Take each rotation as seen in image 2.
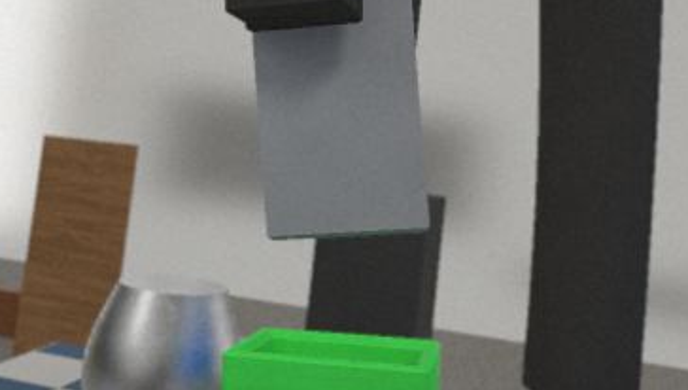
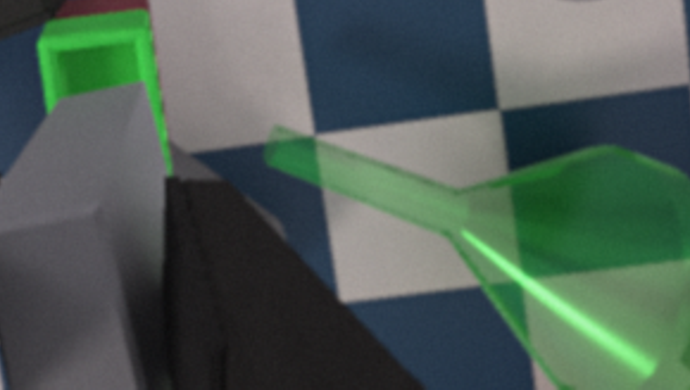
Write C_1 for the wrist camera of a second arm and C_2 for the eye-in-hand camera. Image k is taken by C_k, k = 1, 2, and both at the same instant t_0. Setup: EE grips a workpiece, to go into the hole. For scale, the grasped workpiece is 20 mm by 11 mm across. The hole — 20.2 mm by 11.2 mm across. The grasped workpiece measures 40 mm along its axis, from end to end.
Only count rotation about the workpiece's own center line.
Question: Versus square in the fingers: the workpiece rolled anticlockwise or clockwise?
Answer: anticlockwise
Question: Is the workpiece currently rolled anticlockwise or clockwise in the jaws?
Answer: anticlockwise
